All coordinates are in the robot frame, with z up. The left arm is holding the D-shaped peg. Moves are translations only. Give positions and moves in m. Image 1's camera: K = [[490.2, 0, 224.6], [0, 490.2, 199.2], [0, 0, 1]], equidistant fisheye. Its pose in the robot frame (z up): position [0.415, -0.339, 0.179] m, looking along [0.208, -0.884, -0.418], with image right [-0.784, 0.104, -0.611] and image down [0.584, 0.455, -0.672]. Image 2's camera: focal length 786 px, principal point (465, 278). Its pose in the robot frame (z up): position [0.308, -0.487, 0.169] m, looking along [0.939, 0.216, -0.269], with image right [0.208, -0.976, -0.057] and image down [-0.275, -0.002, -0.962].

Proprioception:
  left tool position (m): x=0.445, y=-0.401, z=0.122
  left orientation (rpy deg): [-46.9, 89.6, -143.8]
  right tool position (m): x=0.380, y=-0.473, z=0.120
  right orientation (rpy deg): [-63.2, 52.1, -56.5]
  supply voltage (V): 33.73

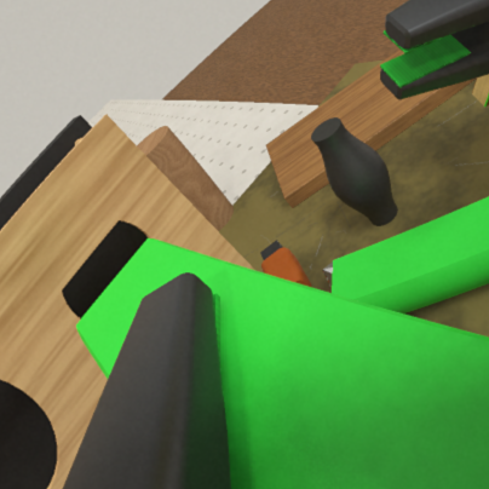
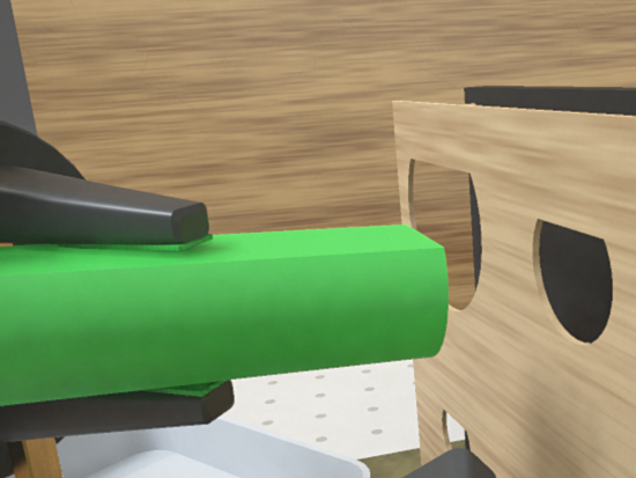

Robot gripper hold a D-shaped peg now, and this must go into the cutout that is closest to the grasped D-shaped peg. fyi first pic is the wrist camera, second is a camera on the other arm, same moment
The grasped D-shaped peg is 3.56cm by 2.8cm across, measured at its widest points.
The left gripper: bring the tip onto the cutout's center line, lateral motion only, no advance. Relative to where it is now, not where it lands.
x=-0.004, y=-0.003, z=-0.003
